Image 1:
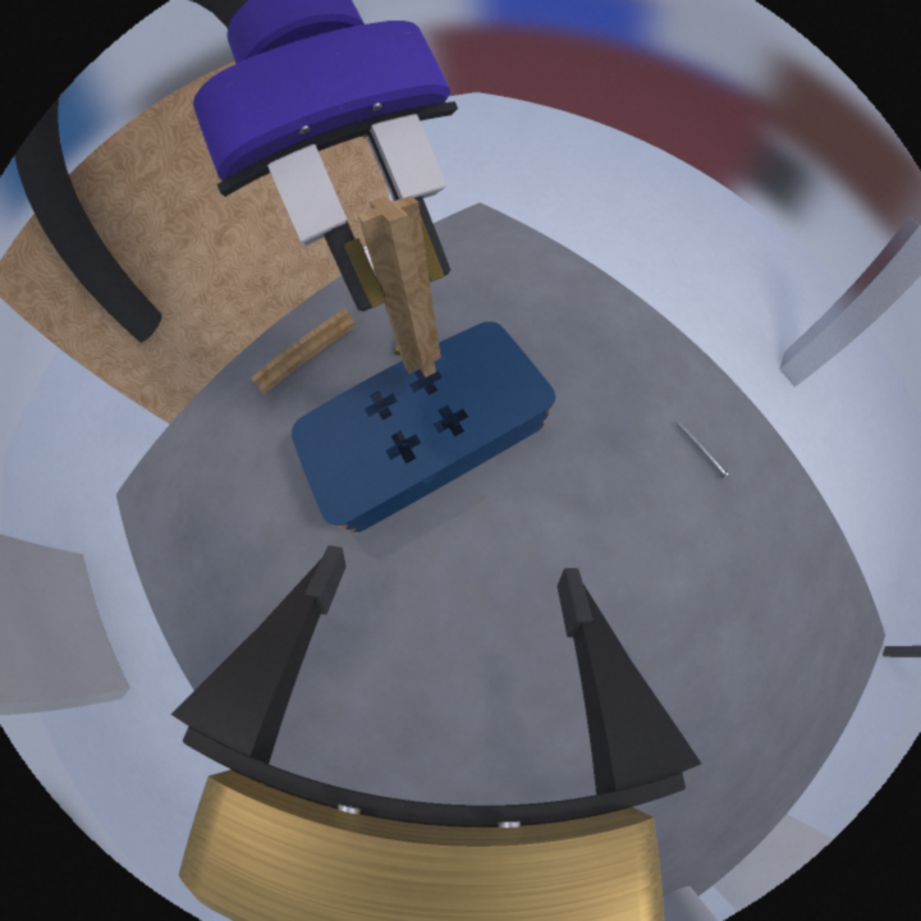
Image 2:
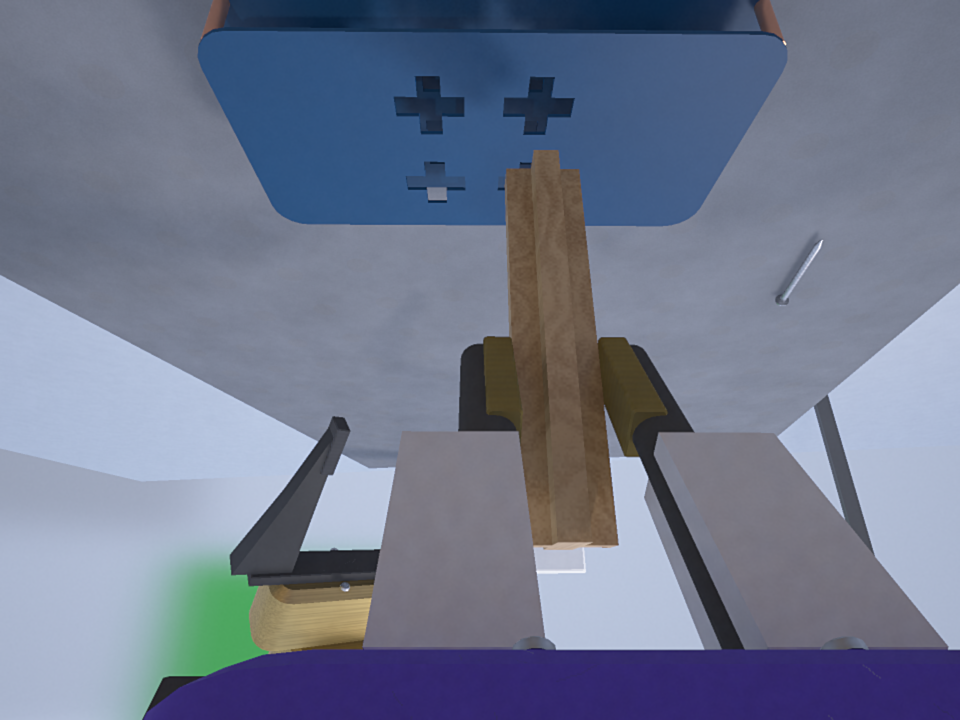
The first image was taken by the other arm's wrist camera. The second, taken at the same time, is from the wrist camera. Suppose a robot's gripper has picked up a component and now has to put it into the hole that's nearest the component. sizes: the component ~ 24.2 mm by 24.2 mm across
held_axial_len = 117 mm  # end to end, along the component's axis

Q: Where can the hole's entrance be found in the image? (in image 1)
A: [425, 381]
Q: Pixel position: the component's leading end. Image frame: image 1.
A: [422, 361]
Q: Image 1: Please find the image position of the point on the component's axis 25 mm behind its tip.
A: [417, 339]
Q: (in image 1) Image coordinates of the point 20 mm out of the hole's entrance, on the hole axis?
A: [422, 366]
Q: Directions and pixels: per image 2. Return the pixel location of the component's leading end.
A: [541, 177]
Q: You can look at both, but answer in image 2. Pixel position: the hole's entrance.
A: [538, 107]
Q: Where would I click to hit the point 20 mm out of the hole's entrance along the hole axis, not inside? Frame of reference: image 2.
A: [541, 150]
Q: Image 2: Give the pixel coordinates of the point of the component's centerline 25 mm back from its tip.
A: [545, 238]
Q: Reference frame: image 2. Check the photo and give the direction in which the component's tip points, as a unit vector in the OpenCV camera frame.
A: [0.00, -0.91, 0.41]
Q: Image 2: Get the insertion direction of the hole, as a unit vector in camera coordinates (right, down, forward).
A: [0.00, -0.91, 0.41]
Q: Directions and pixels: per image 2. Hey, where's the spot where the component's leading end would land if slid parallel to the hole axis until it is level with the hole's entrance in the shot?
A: [537, 114]
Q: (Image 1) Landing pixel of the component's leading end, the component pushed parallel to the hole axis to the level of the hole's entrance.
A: [427, 383]
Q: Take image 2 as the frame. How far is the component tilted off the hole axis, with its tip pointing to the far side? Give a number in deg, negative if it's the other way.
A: 0.0
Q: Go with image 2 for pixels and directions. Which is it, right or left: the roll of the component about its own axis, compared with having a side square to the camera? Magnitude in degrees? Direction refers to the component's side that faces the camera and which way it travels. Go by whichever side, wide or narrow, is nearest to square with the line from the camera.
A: 10.1° right
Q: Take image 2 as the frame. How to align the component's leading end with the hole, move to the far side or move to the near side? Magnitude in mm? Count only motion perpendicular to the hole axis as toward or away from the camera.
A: 3 mm to the near side
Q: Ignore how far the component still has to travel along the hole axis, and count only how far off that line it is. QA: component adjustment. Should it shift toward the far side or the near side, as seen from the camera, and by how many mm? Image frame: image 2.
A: Near side, 3 mm
